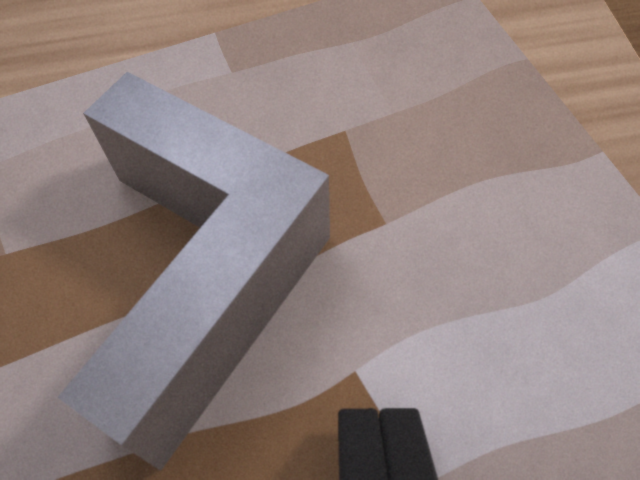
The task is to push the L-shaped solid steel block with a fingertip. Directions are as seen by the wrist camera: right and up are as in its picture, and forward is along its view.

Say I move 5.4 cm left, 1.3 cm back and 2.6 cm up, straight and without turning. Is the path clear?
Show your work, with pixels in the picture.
Path of the gripper's tip: (378, 426) to (123, 319)
Height above the table: 0.5 cm to 3.0 cm
After 3.4 cm, a finger hits the L-shaped solid steel block at (203, 356).
Answer: No.

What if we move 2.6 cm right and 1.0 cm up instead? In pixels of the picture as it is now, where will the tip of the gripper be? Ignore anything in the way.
(492, 382)

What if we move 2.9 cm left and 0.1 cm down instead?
(253, 432)
